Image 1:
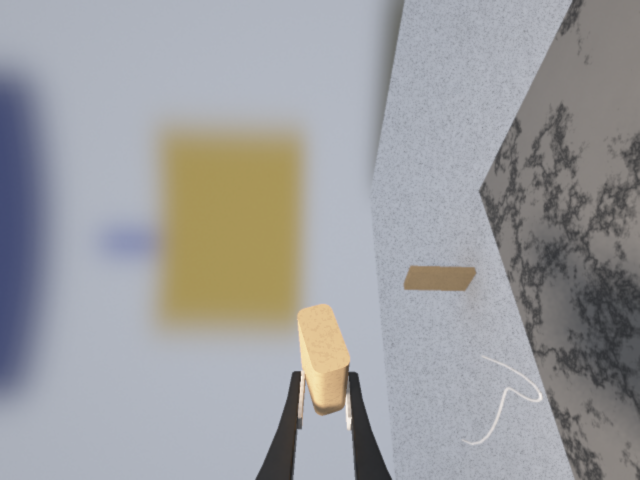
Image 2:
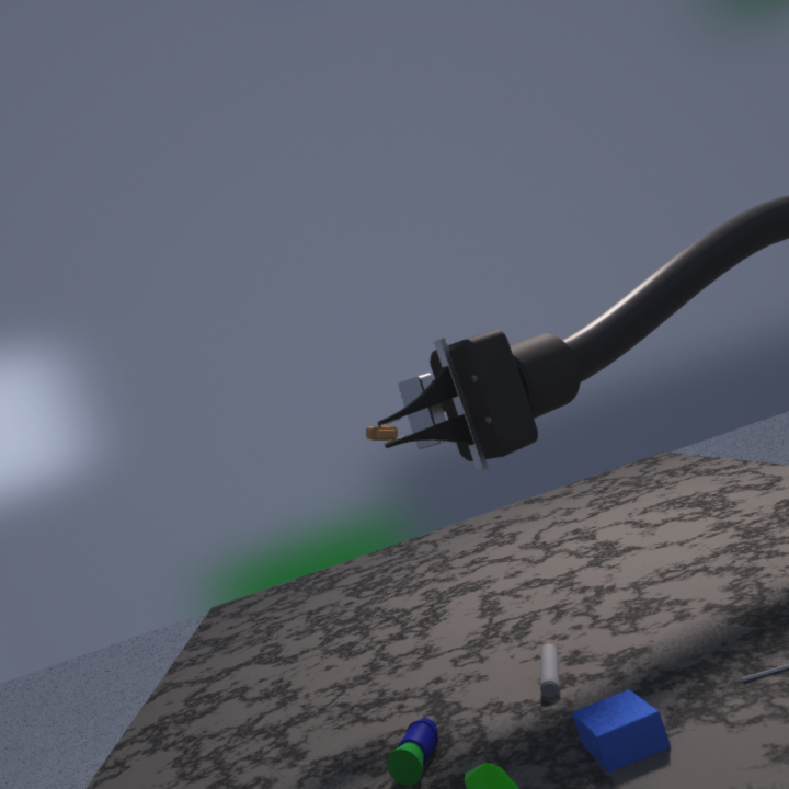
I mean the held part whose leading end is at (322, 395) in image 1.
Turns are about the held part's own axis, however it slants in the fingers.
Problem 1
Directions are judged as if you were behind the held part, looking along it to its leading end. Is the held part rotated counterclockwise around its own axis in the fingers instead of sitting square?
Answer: Yes
